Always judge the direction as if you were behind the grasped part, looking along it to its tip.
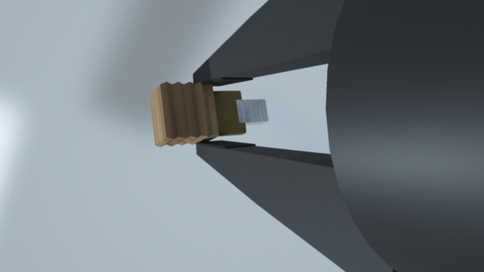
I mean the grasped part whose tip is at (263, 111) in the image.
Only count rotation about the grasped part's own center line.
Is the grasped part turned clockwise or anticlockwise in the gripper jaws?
Anticlockwise
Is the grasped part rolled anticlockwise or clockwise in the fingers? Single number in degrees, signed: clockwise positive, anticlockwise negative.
-13
